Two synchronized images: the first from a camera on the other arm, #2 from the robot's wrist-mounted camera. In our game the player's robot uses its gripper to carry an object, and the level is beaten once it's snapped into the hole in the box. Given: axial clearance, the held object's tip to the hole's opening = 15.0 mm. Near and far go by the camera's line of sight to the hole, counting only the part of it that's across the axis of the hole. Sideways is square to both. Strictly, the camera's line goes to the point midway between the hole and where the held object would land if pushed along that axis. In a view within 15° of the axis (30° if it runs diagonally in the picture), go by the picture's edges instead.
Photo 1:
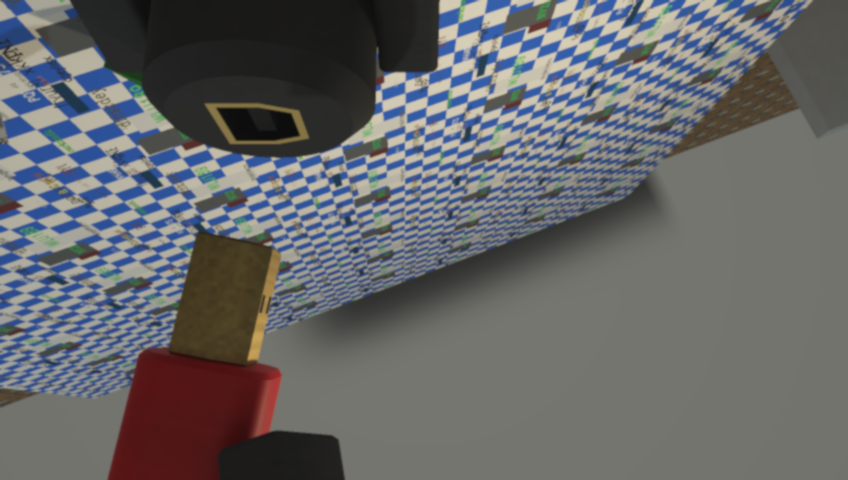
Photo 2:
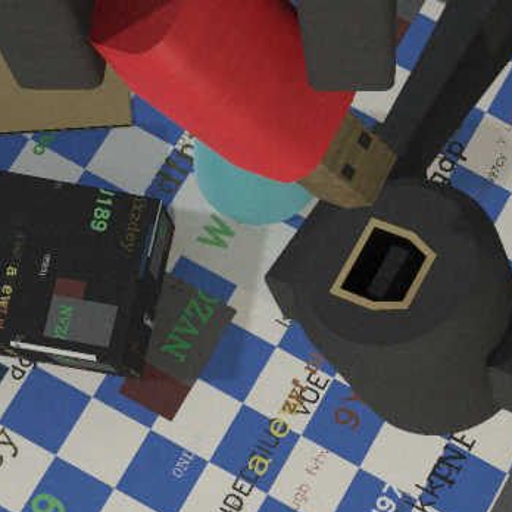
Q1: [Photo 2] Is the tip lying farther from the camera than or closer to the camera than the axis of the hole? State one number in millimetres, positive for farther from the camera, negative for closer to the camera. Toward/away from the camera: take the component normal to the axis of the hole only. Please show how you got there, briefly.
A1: Photo 2: tip at [360, 173], hole at [385, 268]
Photo 1: tip at [242, 242], hole at [261, 124]
Let g be the gap along the axis, d the offset away from photo 2's camera, and s the offset to the right in photo 2
s ≈ 2.9 mm
In photo 2 it looks 9.6 mm out along the axis: 0.53 g + 0.85 d - 0.02 s = 9.6
In photo 1 it looks 12.1 mm out along the axis: 0.91 g - 0.14 d - 0.39 s = 12.1
Solving: g = 14.9 mm, d = 2.1 mm
So: +2.1

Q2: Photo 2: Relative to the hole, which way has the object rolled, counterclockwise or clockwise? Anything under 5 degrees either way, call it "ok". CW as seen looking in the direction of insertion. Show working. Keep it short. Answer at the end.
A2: Across its tip, its midline runs from [342, 207] to [377, 139]
Matched to the hole, that would run from [344, 208] to [375, 139]
So it's rolled about 3° clockwise
So: ok

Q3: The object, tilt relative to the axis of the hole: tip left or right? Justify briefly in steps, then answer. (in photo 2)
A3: Tip at [360, 173]
20 mm back along its center line: [239, 71]
If it were straight, that would be at [289, 51]
The difference has a component of 52.6 px left
At about 11.53 px/mm, that's 52.6 / 11.53 = 4.6 mm
Its rear end leans asin(4.6 / 20) = 13° that way, so its tip points right
So: right
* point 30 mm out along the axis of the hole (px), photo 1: [242, 395]
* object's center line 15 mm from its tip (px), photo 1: [208, 389]
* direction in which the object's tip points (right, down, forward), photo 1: [0.19, -0.97, 0.13]
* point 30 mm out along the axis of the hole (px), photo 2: [291, 118]
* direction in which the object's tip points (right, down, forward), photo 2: [0.48, 0.31, 0.82]
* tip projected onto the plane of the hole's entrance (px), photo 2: [399, 241]
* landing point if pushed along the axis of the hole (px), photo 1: [252, 110]

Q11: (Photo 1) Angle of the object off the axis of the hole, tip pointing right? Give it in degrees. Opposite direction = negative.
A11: +9

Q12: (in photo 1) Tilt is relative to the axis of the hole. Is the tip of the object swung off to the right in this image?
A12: Yes.
